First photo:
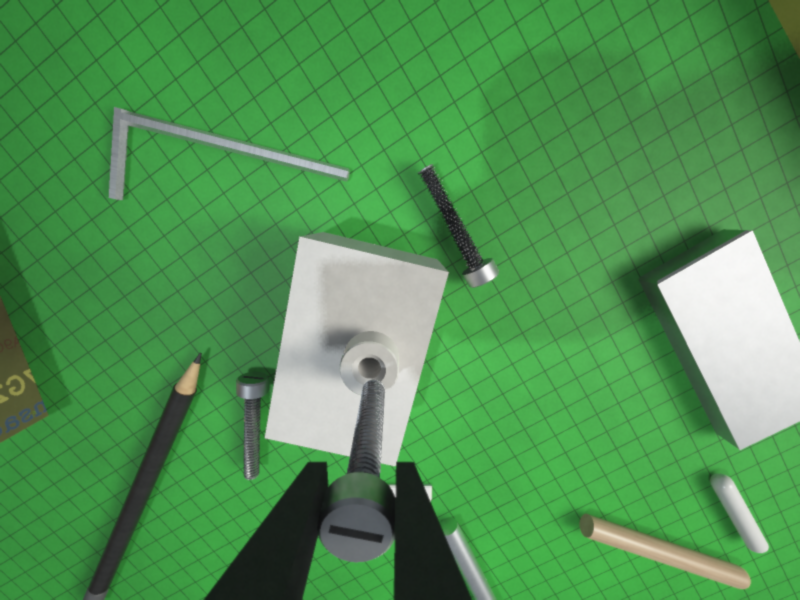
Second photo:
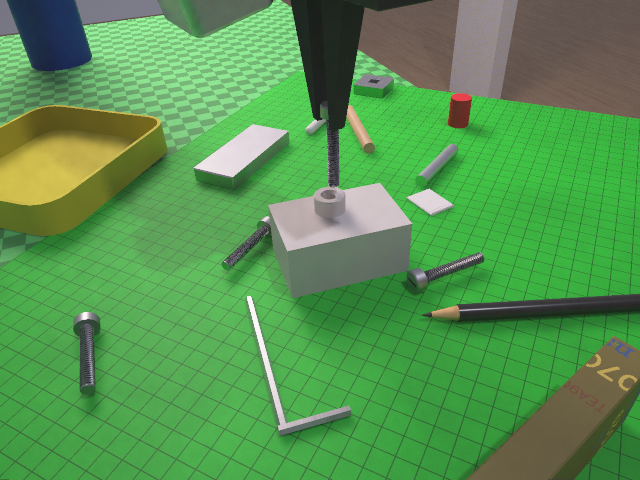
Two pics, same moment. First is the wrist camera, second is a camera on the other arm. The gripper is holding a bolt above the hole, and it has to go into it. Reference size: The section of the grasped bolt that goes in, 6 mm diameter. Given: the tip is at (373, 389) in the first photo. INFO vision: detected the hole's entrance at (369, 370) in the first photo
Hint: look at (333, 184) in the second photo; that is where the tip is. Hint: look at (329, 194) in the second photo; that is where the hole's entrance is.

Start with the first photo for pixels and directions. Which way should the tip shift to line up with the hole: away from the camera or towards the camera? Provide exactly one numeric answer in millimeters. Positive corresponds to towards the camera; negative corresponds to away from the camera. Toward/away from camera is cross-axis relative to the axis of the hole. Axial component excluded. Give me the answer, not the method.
3

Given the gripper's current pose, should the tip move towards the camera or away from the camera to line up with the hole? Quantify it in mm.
towards, 3 mm

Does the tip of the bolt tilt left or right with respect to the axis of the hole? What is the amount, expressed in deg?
left, 1°
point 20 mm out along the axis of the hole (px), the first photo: (360, 410)
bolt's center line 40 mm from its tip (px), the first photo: (357, 521)
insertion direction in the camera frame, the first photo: [0.02, -0.23, 0.97]
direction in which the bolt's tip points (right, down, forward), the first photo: [0.00, -0.24, 0.97]
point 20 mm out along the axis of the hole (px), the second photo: (328, 158)
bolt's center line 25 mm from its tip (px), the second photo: (332, 138)
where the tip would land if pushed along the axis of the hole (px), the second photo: (334, 191)
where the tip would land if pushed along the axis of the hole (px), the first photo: (374, 382)
